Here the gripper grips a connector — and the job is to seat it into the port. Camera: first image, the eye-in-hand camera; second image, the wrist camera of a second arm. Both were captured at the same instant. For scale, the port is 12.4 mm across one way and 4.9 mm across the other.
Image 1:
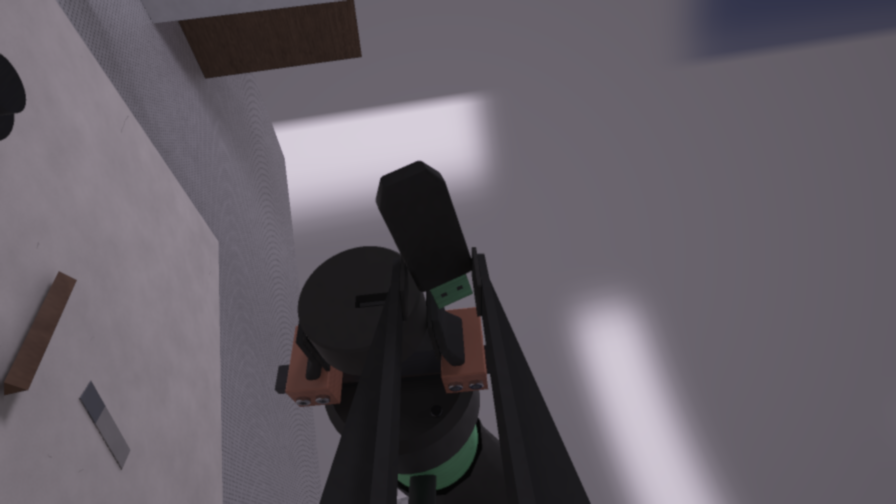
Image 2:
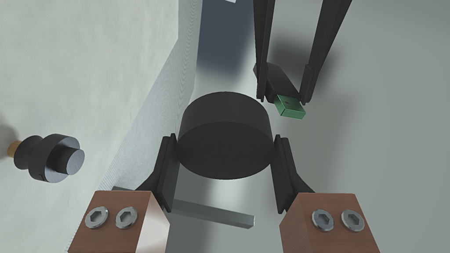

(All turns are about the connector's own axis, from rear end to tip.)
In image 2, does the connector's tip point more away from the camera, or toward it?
toward

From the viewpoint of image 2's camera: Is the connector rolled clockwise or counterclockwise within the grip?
clockwise

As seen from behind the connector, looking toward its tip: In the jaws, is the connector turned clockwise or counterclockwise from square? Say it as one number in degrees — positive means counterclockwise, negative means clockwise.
16.6

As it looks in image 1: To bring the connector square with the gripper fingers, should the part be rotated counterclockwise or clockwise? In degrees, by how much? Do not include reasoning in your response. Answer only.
16.6° clockwise

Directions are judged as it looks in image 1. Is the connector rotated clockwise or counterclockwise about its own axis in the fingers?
counterclockwise
